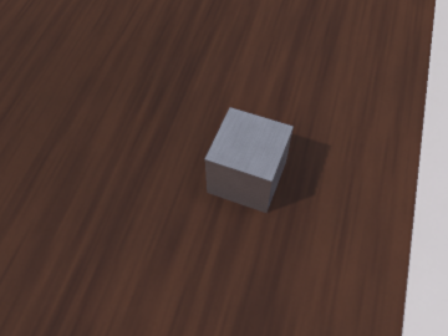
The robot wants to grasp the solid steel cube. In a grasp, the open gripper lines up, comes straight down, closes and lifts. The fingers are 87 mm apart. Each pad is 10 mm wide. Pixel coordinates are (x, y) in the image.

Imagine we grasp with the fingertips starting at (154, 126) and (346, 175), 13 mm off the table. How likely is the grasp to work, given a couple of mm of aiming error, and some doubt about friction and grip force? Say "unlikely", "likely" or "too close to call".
likely
